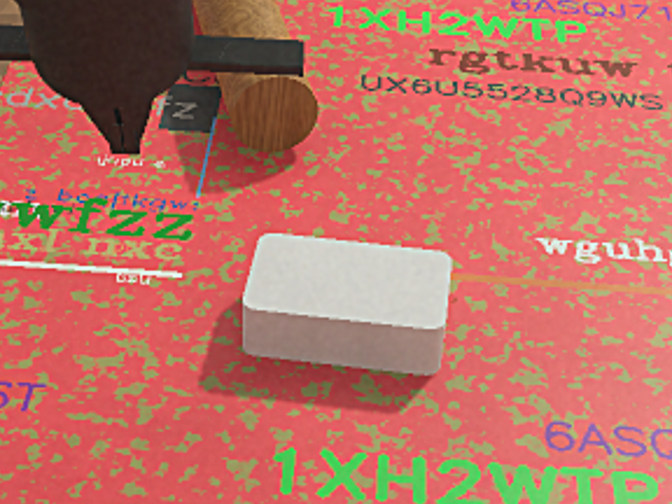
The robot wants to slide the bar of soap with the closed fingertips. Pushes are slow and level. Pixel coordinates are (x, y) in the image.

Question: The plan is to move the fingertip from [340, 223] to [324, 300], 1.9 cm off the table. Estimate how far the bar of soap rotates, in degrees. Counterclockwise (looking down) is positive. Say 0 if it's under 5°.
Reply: 23
